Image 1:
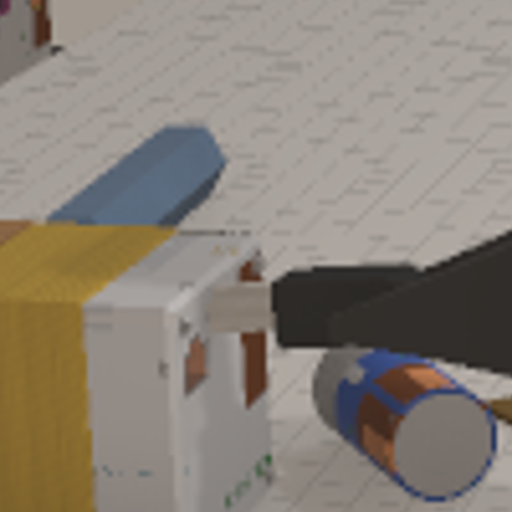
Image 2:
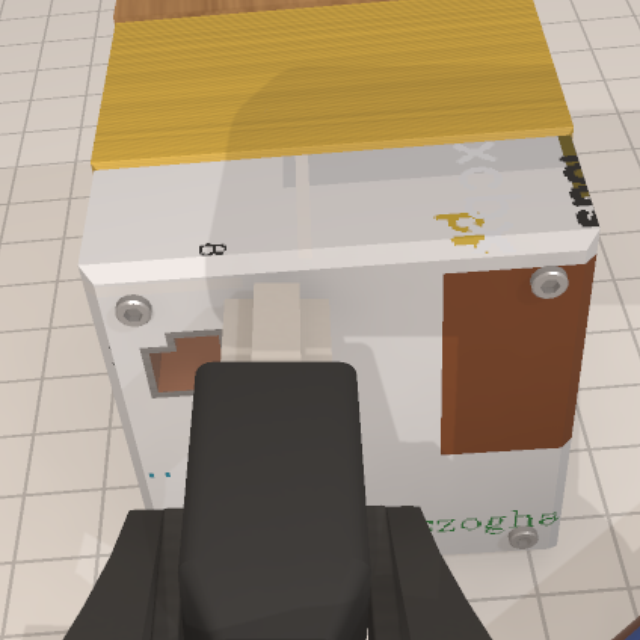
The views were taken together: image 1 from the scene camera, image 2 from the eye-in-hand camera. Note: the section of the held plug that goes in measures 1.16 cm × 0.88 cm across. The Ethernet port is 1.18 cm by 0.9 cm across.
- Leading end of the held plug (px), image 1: (217, 312)
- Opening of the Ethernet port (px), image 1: (195, 367)
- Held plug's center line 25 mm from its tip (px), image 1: (330, 306)
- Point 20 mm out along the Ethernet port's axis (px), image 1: (287, 371)
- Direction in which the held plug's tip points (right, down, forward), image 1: [-0.96, 0.08, 0.28]
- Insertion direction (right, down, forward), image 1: [-0.96, -0.01, 0.27]
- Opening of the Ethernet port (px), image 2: (202, 369)
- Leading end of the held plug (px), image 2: (277, 320)
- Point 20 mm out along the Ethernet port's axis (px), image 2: (195, 503)
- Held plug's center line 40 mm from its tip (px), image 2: (274, 608)
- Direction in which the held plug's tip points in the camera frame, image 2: [-0.01, -0.64, 0.77]
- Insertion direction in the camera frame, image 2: [-0.02, -0.71, 0.71]
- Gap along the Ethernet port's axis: 1.9 mm
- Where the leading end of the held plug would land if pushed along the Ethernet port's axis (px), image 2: (276, 309)
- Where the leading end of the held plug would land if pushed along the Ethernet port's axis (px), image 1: (209, 311)
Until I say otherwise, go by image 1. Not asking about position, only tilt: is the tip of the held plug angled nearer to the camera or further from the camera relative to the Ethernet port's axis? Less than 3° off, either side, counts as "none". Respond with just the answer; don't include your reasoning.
none
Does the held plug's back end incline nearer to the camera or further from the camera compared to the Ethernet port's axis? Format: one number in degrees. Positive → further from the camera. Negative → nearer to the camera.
-2
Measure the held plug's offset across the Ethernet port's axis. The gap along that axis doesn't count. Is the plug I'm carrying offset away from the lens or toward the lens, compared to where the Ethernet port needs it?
It's offset away from the lens.
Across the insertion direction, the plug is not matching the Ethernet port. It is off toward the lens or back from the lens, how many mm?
Back from the lens, 6.5 mm.
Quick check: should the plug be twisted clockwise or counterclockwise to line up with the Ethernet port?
counterclockwise
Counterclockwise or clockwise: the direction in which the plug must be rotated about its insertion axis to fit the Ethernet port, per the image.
counterclockwise
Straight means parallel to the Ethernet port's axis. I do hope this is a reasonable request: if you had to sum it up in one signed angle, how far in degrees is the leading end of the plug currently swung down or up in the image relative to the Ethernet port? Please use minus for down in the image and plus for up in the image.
-5°
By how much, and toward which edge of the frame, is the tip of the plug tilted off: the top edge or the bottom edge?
5° toward the bottom edge
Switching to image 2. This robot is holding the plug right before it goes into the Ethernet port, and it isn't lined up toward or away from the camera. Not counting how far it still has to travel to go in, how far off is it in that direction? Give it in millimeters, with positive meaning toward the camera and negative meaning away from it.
+10.2 mm
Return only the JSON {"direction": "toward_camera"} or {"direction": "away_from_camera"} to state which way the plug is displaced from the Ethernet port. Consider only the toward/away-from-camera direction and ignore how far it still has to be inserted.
{"direction": "toward_camera"}
